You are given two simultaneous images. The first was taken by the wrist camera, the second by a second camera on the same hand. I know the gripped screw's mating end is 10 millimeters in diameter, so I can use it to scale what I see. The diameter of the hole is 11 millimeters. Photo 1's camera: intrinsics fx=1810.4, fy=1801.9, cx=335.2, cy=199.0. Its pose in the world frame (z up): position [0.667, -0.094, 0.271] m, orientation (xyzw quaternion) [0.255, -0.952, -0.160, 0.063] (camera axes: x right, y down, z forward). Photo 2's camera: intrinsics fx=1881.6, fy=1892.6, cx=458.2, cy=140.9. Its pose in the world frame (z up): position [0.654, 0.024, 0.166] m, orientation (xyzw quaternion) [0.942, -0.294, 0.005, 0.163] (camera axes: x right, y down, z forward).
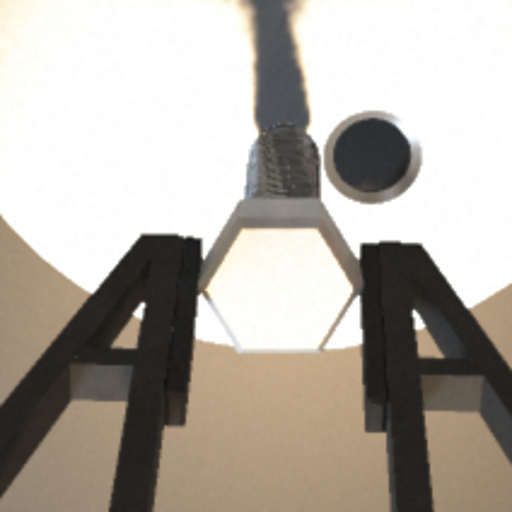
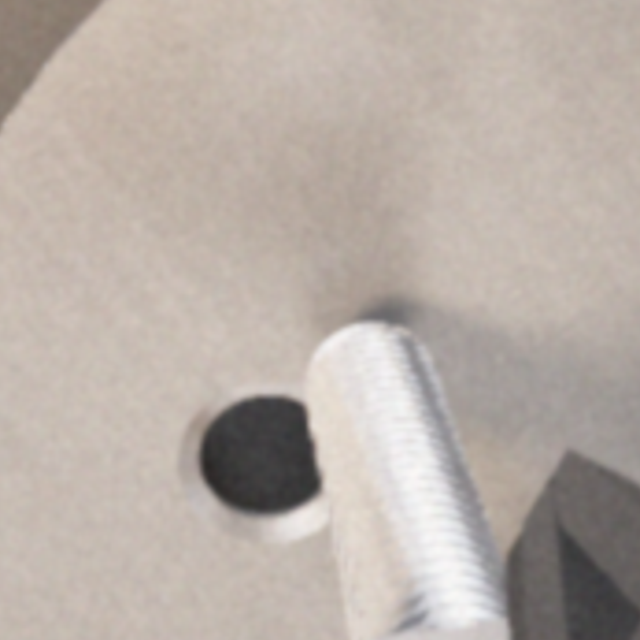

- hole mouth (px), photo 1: (372, 157)
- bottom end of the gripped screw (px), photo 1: (284, 157)
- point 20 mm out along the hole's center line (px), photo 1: (381, 206)
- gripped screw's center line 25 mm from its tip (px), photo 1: (282, 212)
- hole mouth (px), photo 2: (268, 463)
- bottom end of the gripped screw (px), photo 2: (370, 382)
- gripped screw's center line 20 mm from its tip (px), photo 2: (406, 516)
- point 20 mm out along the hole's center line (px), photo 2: (271, 599)
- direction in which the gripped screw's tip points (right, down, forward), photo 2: [-0.16, -0.31, 0.94]
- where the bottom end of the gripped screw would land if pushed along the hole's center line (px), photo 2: (364, 341)
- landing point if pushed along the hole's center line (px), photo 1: (283, 140)

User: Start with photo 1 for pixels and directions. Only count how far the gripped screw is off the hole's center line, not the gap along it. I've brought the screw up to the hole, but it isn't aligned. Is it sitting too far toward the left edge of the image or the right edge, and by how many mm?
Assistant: The left edge, 12.0 mm

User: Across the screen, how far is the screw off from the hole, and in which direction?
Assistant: 12.0 mm to the left

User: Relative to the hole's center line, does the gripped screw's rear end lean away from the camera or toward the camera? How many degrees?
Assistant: 3 deg toward

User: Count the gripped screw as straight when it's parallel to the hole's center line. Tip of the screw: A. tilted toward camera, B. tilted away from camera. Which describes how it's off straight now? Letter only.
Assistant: B

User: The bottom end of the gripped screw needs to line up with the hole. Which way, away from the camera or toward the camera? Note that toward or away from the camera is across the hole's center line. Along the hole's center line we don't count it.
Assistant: away

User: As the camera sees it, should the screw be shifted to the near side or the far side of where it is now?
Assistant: the far side
